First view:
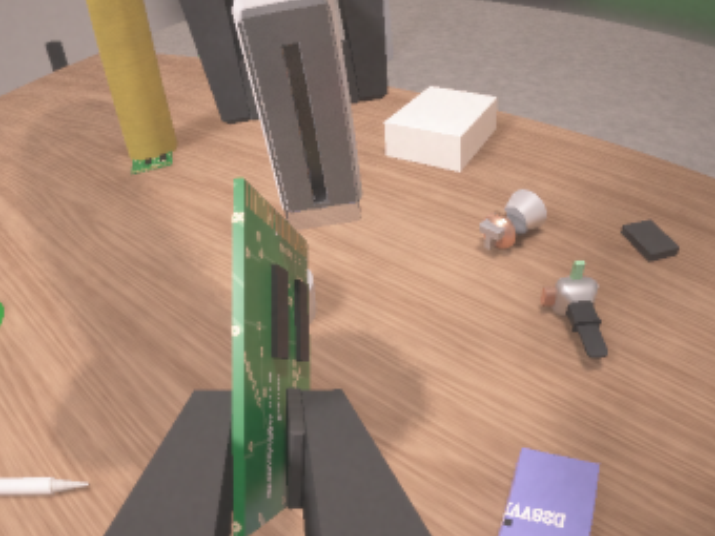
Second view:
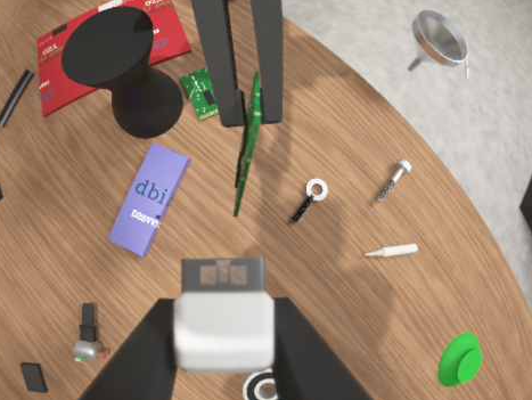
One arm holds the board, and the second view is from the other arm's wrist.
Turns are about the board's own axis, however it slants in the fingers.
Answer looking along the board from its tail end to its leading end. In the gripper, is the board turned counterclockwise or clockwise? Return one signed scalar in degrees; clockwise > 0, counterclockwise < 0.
-18

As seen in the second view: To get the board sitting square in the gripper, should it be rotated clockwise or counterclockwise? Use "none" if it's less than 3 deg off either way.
Counterclockwise

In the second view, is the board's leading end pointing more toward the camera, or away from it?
Toward

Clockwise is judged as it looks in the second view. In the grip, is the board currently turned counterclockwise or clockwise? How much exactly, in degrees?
Clockwise, 18 deg
